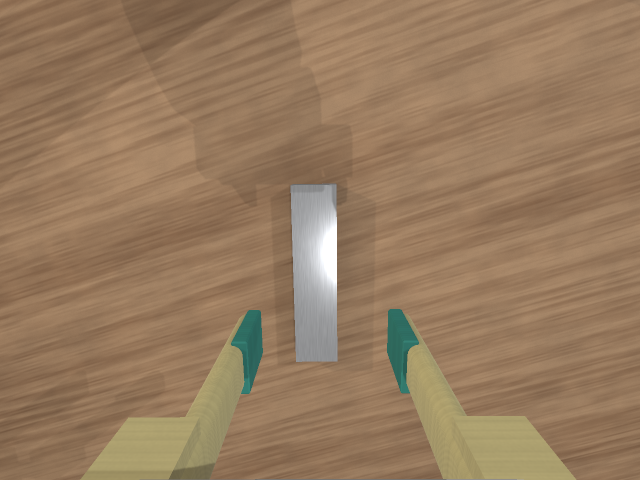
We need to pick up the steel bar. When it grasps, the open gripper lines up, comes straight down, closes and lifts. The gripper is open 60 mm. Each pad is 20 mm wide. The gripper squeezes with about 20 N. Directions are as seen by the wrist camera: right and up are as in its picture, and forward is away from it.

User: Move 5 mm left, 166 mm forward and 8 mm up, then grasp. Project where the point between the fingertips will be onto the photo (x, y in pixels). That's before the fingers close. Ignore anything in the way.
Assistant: (316, 277)

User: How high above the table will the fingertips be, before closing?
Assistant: 12 mm

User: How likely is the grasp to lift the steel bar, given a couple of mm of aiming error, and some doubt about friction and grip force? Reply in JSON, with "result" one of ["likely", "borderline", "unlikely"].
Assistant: {"result": "likely"}
